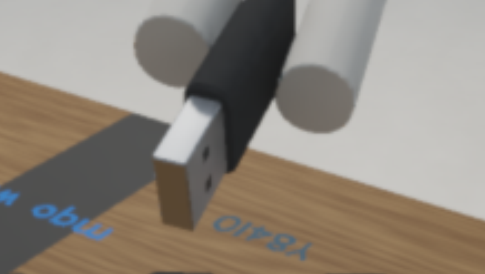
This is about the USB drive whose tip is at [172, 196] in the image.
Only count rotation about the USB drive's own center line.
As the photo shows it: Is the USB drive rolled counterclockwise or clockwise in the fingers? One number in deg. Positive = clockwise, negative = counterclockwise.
-13.0
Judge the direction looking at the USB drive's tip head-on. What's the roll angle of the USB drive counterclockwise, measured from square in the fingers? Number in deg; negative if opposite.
+13.0
